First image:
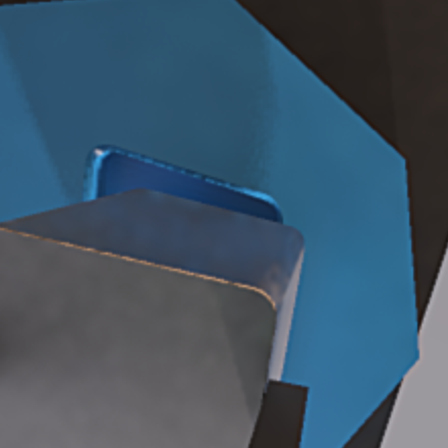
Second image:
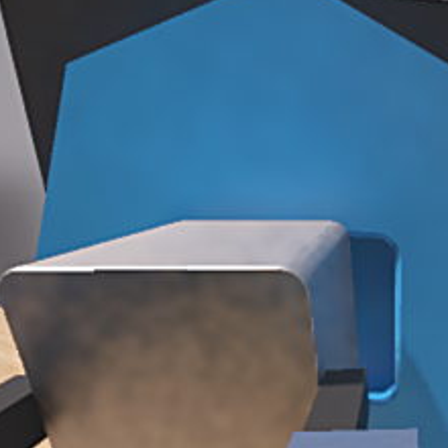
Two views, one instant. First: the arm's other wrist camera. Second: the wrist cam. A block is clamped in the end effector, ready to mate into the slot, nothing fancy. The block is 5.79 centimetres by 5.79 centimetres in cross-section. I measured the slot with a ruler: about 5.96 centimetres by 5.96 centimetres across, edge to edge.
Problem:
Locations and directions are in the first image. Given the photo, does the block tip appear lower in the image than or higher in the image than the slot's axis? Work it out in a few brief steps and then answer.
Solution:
Tip at (210, 293), slot at (177, 266)
Gap along the axis ≈ 4.6 mm
Pushed straight in, it lands at (212, 290)
Its miss has a component of 25.3 px toward the bottom of the picture
Scale that way ≈ 2.92 px/mm
Offset = 25.3 / 2.92 = 8.7 mm
Answer: lower
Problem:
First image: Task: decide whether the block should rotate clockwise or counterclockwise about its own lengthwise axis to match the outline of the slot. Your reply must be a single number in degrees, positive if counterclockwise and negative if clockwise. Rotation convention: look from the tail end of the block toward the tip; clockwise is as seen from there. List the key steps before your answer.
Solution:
Across its tip, its midline runs from (122, 273) to (292, 312)
Matched to the slot, that would run from (122, 269) to (292, 316)
So it's rolled about 3° counterclockwise
Answer: -3
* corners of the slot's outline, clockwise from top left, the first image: (92, 145), (280, 205), (246, 365), (79, 323)
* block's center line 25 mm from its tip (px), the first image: (193, 312)
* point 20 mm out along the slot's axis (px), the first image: (160, 278)
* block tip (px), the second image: (271, 310)
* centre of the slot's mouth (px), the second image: (311, 322)
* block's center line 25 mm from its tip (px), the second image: (254, 329)
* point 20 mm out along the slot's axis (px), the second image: (303, 338)
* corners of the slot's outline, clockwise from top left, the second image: (214, 230), (395, 239), (394, 401), (236, 397)
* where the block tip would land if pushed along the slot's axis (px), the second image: (273, 307)
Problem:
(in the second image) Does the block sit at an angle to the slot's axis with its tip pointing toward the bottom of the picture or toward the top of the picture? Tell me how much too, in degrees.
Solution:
0°
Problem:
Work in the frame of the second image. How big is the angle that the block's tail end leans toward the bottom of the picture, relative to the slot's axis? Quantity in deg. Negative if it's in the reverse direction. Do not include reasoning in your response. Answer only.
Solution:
0
